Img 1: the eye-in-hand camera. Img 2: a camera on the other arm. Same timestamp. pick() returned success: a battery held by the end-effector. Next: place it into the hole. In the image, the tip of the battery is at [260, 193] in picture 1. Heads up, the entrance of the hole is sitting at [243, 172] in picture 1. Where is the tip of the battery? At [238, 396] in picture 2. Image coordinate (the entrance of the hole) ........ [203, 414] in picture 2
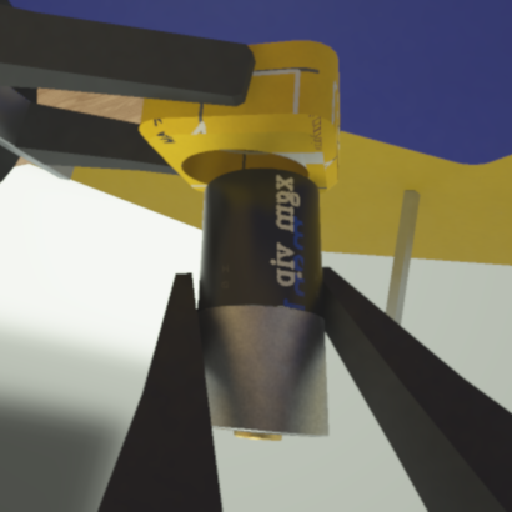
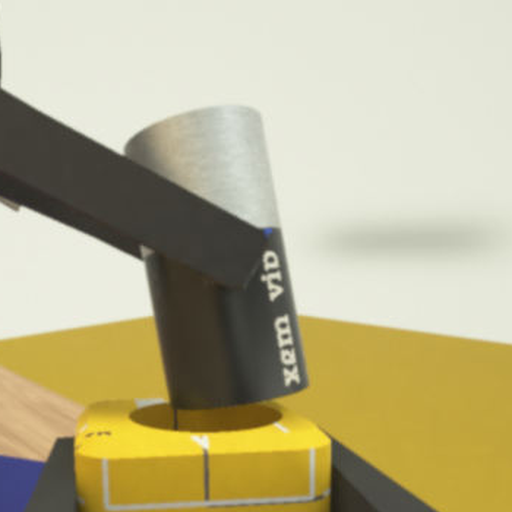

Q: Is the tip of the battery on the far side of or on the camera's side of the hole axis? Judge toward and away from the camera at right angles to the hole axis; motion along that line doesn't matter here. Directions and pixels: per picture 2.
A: far side
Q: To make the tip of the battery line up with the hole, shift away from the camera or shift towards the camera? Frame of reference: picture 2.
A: towards
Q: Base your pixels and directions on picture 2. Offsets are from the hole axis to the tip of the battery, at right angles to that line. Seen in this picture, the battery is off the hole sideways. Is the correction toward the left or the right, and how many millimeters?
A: Toward the left, 6 mm
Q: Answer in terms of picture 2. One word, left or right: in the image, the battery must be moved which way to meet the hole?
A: left
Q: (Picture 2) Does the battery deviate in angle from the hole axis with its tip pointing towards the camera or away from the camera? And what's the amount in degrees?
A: towards, 3°
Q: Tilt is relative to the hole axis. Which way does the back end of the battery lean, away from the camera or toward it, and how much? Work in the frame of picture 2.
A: Away from the camera, 3 degrees.
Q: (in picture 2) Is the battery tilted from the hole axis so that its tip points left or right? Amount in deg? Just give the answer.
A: right, 9°
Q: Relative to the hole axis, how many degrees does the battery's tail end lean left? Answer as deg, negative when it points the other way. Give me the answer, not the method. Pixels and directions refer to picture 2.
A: 9
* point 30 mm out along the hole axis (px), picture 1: [231, 310]
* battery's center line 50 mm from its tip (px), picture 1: [257, 430]
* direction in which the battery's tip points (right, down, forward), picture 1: [0.08, -0.92, 0.38]
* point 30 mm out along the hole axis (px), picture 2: [200, 249]
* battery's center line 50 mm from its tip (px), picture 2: [190, 135]
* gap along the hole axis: 2 mm
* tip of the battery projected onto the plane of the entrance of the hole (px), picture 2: [238, 409]
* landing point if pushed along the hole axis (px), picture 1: [261, 182]
